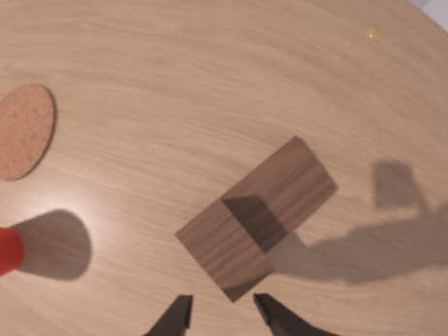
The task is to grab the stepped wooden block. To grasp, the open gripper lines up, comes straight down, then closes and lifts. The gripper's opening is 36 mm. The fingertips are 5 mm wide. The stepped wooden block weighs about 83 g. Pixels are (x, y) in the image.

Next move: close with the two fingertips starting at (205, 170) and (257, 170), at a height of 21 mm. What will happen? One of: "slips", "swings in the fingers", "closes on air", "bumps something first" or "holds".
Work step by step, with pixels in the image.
Way in: clear.
Between the pads: nothing. They close 10 mm short of it.
Answer: closes on air
